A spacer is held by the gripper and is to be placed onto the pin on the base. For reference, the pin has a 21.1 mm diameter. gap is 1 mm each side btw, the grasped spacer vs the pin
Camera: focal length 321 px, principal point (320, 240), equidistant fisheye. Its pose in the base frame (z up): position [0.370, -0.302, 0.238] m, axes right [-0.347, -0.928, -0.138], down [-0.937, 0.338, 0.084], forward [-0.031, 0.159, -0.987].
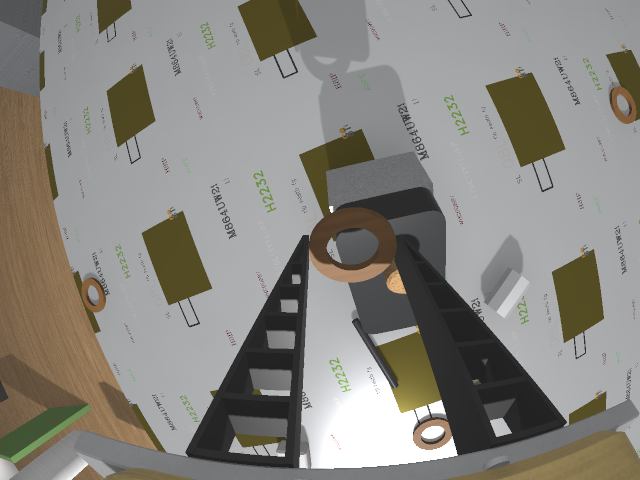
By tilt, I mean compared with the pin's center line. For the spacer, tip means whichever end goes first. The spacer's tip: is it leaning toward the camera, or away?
away
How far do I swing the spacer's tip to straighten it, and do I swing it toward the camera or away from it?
5°, toward the camera
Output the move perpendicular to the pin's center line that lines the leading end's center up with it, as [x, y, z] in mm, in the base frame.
[-31.1, -18.2, -21.7]
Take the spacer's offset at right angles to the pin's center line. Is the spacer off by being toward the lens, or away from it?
Toward the lens, 36 mm.
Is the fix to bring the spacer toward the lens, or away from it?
Away from the lens, 36 mm.
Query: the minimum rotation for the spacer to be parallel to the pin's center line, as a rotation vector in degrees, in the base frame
[-1, -5, 0]
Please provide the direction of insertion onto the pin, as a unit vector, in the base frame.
[0.60, -0.08, -0.80]
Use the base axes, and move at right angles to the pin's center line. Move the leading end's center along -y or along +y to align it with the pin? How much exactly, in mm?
18 mm -y
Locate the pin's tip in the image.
(406, 282)
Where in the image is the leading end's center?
(352, 244)
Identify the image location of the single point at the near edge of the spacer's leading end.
(341, 208)
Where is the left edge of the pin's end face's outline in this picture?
(389, 286)
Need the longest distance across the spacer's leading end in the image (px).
86
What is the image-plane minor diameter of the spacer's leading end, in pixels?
69
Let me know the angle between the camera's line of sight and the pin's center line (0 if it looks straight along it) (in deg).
51
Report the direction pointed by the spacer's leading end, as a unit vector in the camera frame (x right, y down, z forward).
[0.00, -0.59, 0.81]
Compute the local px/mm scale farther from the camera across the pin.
1.2
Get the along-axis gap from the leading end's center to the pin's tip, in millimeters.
2
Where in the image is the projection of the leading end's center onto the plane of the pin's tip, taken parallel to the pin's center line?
(352, 241)
